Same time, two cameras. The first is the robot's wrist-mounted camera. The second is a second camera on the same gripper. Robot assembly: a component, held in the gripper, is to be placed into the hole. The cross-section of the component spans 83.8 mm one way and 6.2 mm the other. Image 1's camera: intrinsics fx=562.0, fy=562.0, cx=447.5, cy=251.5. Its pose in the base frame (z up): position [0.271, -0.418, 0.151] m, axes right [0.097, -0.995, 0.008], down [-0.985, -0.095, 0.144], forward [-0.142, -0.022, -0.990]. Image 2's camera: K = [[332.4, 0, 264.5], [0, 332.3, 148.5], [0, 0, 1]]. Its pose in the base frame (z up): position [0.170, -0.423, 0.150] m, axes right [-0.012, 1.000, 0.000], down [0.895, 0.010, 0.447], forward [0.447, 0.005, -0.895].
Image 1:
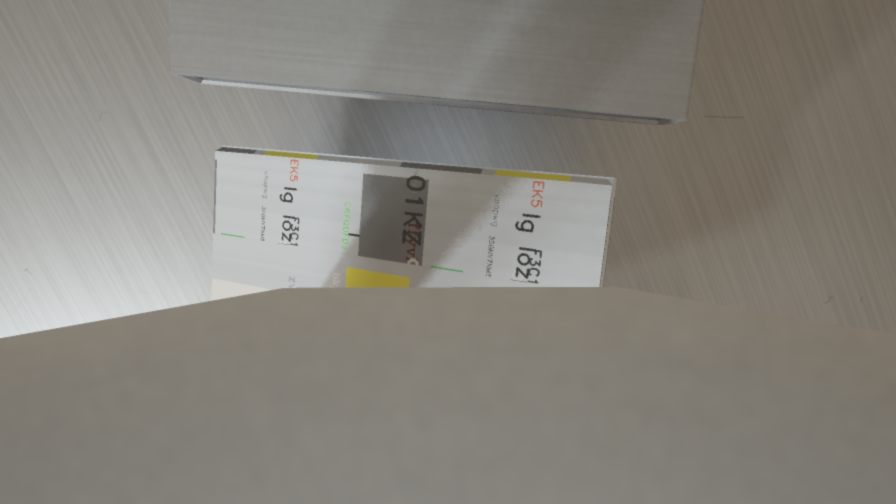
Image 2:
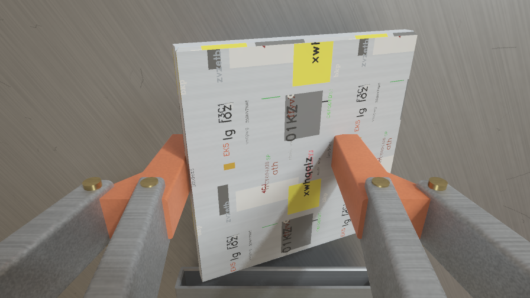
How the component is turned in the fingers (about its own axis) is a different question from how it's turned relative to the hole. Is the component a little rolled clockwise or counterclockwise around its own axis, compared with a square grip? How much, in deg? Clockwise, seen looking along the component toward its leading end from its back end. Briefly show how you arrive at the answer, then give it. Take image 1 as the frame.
Across its leading end, its midline runs from (227, 146) to (612, 177)
Square in the fingers, that would run from (178, 141) to (604, 178)
So it's rolled about 23° counterclockwise
Answer: 23° counterclockwise
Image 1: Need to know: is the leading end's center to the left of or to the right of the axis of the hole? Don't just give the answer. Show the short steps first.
Leading end at (393, 159), hole at (431, 101)
Gap along the axis ≈ 11.0 mm
Pushed straight in, it lands at (397, 101)
Its miss has a component of 33.7 px left
Scale that way ≈ 5.38 px/mm
Offset = 33.7 / 5.38 = 6.3 mm
Answer: left
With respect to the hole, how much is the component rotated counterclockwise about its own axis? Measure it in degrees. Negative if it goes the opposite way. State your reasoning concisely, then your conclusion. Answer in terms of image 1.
Across its leading end, its midline runs from (227, 146) to (612, 177)
Matched to the hole, that would run from (178, 141) to (604, 178)
So it's rolled about 23° counterclockwise
Answer: 23
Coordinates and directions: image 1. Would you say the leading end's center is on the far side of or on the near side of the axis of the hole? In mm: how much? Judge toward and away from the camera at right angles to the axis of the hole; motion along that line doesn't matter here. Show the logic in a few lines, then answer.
Image 1: leading end at (393, 159), hole at (431, 101)
Image 2: leading end at (297, 247), hole at (281, 277)
Let g be the gap along the axis, d the offset away from image 1's camera, and s the offset to the right in image 1
s ≈ -6.3 mm
In image 1 it looks 11.7 mm out along the axis: 0.99 g + 0.12 d = 11.7
In image 2 it looks 12.2 mm out along the axis: 0.67 g + 0.74 d - 0.01 s = 12.2
Solving: g = 11.0 mm, d = 6.4 mm
Answer: 6.4 mm to the far side
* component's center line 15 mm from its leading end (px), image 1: (387, 236)
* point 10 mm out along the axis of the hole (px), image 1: (426, 156)
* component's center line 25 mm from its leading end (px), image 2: (299, 199)
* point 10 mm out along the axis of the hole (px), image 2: (282, 259)
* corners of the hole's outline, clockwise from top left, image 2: (184, 269), (378, 269), (384, 284), (179, 284)
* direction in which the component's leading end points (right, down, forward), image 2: [0.00, 0.89, 0.45]
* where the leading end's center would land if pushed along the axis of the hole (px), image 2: (296, 266)
